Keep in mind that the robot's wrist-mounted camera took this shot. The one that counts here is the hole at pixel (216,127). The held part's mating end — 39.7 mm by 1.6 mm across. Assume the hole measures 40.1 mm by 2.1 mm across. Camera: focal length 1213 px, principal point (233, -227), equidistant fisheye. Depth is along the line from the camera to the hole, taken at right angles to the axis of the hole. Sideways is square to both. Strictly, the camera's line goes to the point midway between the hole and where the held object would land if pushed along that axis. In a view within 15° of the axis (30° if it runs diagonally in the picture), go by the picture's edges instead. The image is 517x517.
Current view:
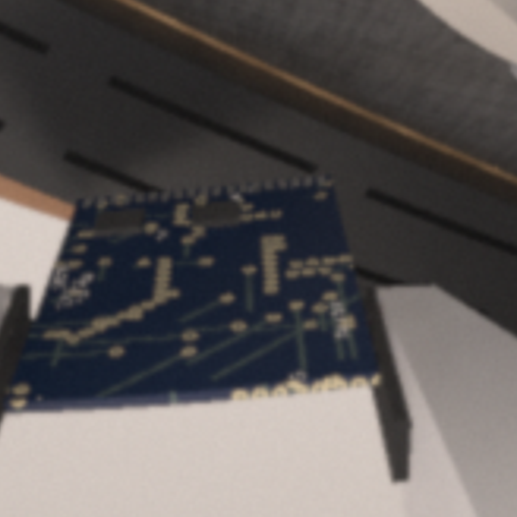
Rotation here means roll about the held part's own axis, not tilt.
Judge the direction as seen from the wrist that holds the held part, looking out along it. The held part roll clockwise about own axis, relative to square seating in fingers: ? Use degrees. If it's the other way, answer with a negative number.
-6

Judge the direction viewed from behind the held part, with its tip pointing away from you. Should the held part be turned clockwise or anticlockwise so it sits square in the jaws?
Clockwise

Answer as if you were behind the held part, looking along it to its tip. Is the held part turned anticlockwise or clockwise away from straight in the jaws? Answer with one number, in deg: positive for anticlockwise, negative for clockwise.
6
